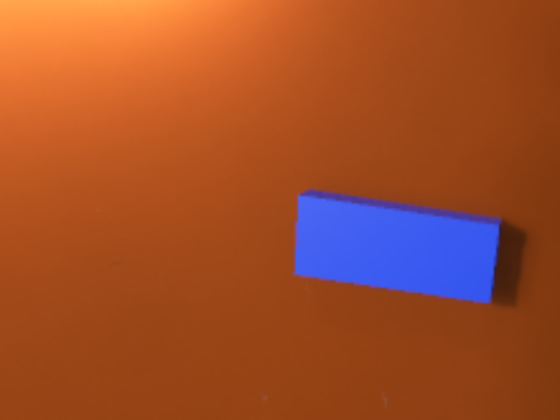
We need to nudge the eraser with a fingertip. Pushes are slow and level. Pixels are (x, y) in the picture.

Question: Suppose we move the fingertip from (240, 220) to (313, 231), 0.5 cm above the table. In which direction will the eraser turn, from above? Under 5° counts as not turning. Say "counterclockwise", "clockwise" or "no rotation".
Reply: no rotation
